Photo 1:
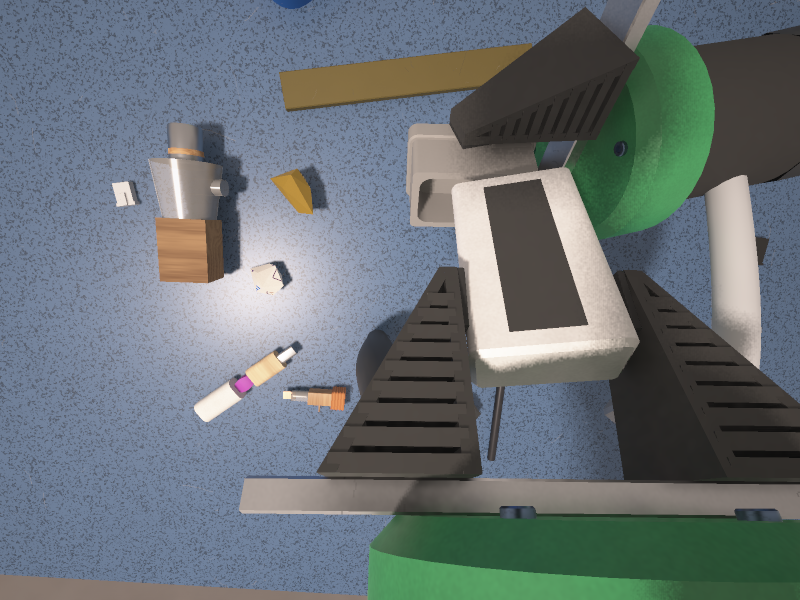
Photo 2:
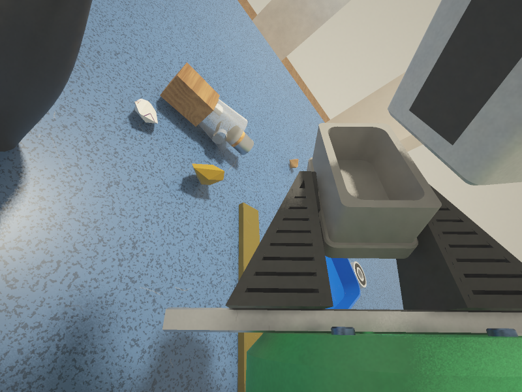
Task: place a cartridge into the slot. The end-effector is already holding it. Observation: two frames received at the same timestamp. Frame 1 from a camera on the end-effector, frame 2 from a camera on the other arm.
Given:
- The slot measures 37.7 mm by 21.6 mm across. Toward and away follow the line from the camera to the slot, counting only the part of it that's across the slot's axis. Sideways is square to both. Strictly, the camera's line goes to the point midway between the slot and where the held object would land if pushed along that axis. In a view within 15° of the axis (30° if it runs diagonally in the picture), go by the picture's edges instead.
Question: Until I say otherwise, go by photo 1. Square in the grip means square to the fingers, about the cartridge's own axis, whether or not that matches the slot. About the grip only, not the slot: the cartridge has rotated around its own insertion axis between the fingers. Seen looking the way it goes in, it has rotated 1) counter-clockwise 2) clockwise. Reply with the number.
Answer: 1
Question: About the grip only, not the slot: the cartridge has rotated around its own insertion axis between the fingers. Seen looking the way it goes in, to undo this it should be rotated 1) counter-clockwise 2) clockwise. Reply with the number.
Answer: 2
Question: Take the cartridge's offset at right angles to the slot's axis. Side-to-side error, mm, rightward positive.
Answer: 12.4 mm
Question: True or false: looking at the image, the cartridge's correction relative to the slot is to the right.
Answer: False
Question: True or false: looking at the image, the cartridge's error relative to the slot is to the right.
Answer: True
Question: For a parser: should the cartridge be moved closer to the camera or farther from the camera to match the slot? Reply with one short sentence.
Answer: It should be moved farther from the camera.
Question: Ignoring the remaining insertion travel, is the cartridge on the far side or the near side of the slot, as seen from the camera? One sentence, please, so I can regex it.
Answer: It is on the near side.
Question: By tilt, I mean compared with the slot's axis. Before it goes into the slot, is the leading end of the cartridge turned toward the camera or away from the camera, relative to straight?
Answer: away
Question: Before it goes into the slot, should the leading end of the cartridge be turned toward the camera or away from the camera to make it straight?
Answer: toward
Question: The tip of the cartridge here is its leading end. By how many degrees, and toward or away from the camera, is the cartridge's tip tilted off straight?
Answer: 6 degrees, away from the camera.
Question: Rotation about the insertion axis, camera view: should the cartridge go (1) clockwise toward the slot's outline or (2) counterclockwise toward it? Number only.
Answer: 1
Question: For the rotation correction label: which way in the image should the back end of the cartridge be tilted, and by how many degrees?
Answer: Left, 2°
